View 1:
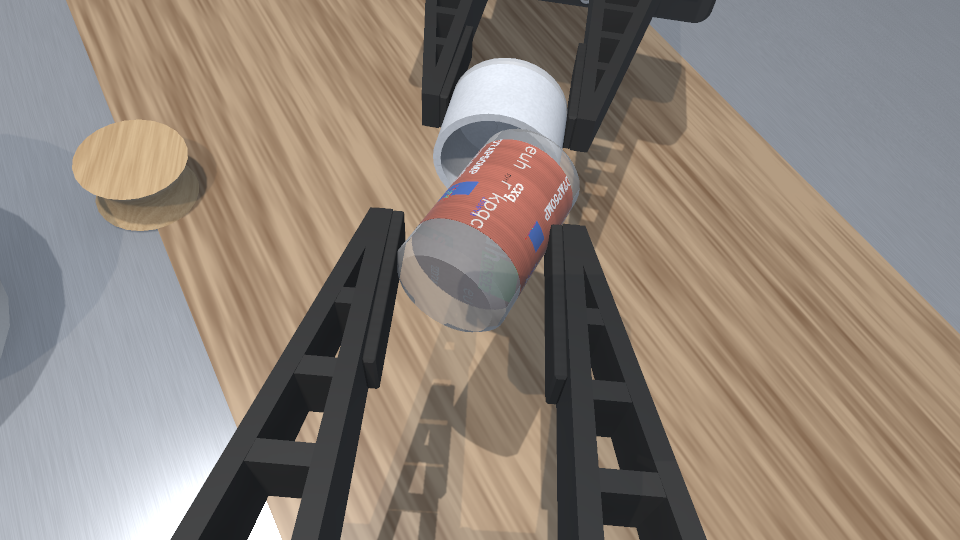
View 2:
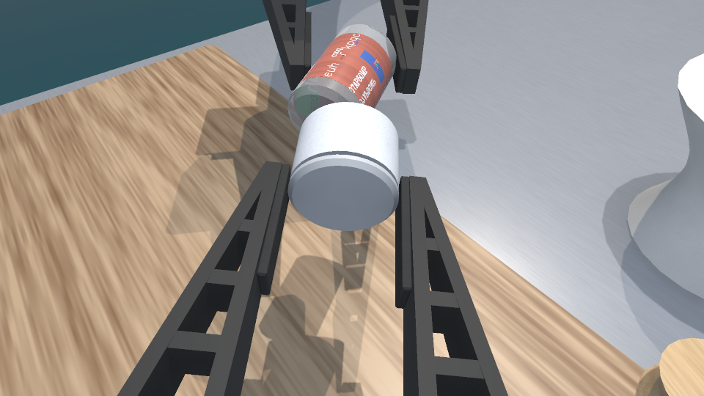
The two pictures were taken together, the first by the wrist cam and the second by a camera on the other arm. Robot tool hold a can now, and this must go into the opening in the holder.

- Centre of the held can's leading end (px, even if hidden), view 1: (532, 170)
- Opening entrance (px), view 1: (494, 166)
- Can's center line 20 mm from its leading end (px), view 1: (494, 224)
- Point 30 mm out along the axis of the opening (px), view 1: (471, 260)
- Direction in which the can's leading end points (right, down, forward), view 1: [0.47, -0.67, 0.57]
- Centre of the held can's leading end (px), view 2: (320, 122)
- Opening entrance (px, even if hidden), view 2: (348, 142)
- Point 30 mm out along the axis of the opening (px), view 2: (354, 84)
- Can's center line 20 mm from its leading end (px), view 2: (344, 87)
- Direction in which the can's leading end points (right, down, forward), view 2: [-0.36, 0.71, -0.60]
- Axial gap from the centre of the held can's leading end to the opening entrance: 3.2 mm
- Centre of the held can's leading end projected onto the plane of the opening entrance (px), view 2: (319, 129)
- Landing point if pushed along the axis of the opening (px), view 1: (534, 161)
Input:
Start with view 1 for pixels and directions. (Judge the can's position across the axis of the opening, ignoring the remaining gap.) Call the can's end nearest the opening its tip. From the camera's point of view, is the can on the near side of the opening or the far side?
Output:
The near side.
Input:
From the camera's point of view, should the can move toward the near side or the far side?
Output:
Toward the far side.
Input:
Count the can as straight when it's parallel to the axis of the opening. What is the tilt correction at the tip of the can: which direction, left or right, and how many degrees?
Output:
Left, 17°
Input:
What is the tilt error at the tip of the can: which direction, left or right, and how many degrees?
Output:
Right, 17°
